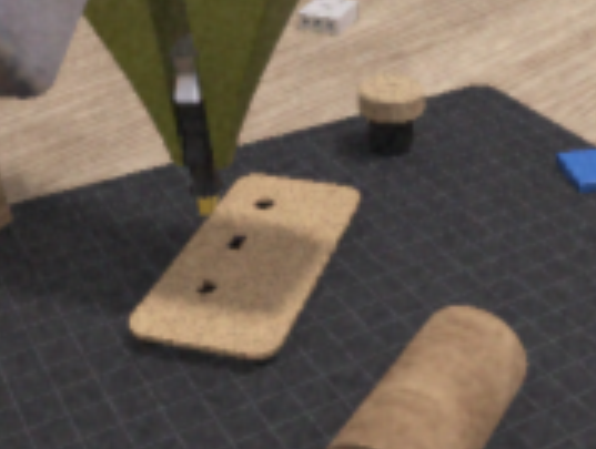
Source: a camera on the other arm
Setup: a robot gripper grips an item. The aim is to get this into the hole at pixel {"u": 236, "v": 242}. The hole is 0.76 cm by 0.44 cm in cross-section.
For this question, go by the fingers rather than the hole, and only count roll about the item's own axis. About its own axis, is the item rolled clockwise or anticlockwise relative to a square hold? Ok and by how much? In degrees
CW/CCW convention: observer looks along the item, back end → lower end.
Can't tell exactly from this view: somewhere between 7 deg clockwise and 54 deg anticlockwise. A closer look or another angle would help.
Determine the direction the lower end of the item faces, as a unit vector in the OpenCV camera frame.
[-0.01, 0.79, 0.61]
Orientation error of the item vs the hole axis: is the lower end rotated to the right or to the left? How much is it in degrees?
0 deg
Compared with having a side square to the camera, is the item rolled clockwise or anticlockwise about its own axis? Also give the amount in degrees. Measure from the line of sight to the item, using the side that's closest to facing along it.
Unclear from this view: probably between 61 deg clockwise and 0 deg. I'd look again from closer, or from another side.
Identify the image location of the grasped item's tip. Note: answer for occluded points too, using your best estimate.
(209, 208)
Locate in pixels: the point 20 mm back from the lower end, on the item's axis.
(201, 144)
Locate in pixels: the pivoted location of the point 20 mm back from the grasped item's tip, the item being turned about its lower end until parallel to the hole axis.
(201, 144)
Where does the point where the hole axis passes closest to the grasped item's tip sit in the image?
(230, 185)
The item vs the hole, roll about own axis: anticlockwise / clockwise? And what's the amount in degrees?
Hard to tell from this view: somewhere between 46 deg clockwise and 16 deg anticlockwise. A closer look or another angle would help.
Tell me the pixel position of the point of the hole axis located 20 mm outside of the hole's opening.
(230, 185)
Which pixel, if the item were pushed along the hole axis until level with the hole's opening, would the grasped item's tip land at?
(216, 265)
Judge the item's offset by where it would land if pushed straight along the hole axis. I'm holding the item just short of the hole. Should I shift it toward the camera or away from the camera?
I should shift it away from the camera.
